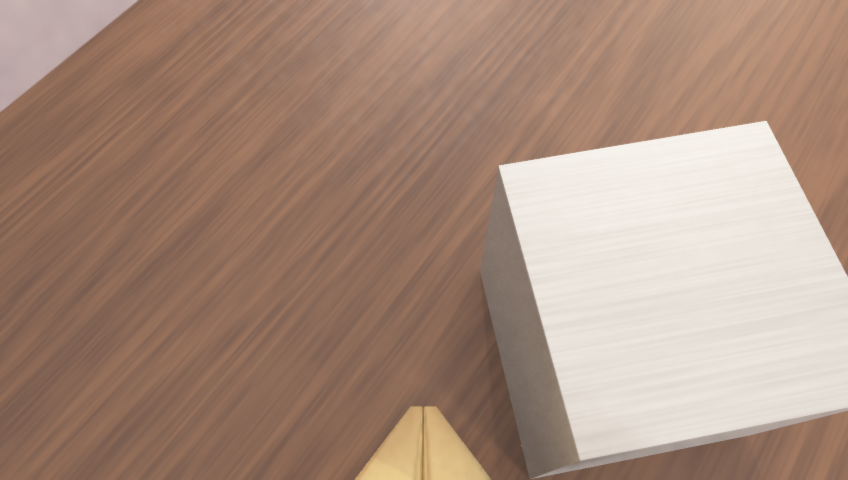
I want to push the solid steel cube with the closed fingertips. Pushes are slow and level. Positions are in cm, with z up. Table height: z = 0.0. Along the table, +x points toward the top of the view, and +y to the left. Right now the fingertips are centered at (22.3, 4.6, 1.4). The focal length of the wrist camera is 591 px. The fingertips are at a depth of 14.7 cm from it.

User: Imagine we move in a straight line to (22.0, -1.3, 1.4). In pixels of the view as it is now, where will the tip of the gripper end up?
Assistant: (665, 438)

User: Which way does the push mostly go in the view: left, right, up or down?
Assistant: right

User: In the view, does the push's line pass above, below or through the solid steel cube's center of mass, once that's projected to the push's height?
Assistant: Below it

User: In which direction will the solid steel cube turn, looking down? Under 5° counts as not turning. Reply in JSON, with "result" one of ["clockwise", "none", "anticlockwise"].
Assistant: {"result": "anticlockwise"}

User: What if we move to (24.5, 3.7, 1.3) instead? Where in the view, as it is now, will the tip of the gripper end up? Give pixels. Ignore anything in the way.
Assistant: (459, 341)

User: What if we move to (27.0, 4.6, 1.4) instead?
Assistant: (423, 254)
